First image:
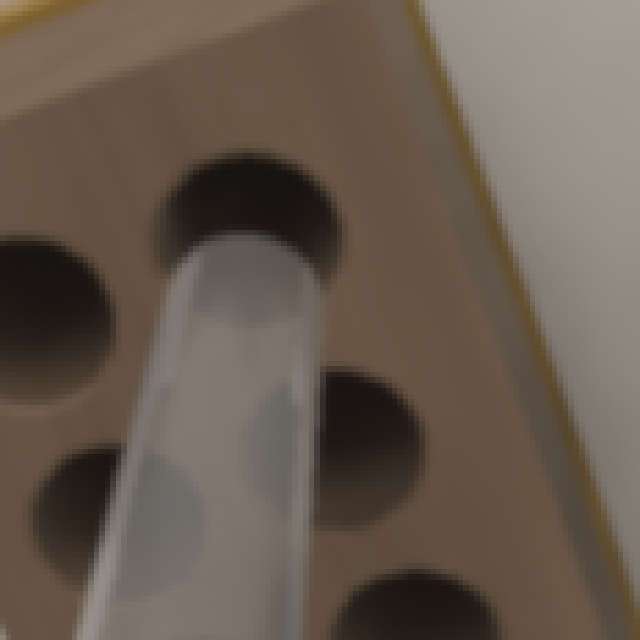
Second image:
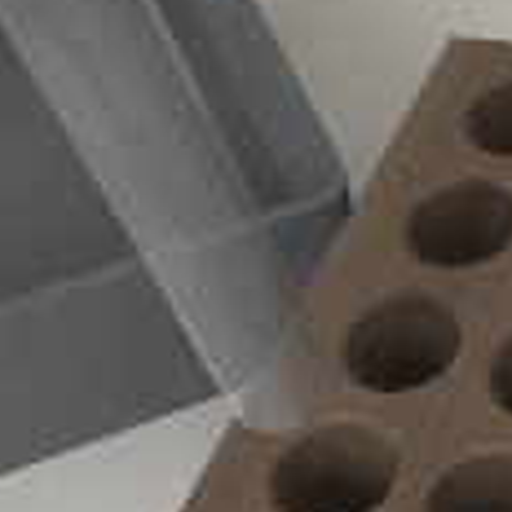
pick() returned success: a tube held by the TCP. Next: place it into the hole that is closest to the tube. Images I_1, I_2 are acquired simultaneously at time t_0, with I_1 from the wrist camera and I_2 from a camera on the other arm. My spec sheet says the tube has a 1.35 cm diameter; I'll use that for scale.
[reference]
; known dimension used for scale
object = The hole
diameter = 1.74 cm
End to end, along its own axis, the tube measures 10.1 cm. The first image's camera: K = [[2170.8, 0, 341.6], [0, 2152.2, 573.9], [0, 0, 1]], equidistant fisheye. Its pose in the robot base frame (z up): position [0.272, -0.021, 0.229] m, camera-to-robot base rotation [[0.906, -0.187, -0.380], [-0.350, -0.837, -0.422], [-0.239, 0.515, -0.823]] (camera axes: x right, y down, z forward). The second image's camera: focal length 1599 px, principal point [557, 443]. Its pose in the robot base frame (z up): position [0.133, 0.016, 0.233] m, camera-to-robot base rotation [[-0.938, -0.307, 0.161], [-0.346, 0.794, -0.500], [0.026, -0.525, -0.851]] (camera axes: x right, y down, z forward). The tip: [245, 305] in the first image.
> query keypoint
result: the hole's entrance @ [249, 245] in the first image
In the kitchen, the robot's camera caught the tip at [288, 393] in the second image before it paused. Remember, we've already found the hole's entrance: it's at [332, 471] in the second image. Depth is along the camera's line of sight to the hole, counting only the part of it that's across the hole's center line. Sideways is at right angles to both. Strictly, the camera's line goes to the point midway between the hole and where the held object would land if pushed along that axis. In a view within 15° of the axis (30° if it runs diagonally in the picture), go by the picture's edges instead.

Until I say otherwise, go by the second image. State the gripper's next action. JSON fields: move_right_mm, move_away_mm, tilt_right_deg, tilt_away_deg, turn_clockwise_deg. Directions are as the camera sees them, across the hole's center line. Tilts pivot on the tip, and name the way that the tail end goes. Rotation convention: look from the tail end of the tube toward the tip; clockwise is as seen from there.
{"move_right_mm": 0.2, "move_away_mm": -0.6, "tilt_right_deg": 0, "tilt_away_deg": 0, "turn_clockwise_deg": 0}
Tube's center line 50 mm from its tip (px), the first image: [203, 565]
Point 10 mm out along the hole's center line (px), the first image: [242, 280]
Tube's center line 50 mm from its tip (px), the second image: [121, 89]
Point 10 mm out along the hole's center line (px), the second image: [308, 427]
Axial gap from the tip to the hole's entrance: 16.6 mm
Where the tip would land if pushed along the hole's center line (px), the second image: [329, 469]
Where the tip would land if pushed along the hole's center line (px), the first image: [255, 245]

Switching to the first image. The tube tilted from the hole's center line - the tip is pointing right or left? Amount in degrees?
0 deg
